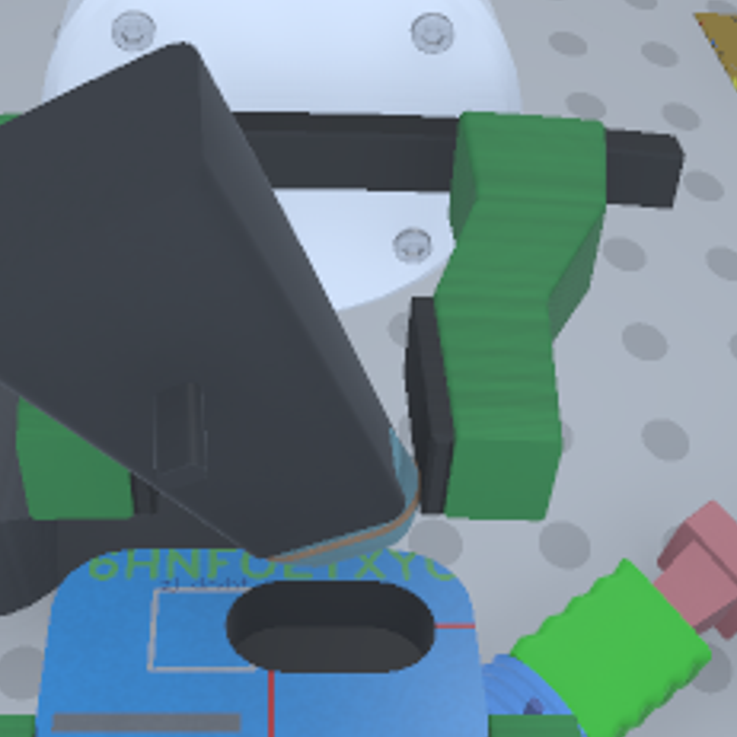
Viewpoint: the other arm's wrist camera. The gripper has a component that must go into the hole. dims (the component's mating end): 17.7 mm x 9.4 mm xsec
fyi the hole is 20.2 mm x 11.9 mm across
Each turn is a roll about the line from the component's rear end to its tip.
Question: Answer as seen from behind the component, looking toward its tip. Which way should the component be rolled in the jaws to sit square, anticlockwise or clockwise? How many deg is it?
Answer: 4° clockwise

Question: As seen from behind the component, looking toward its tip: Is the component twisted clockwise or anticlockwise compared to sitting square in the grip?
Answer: anticlockwise

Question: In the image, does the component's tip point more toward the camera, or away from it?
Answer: away
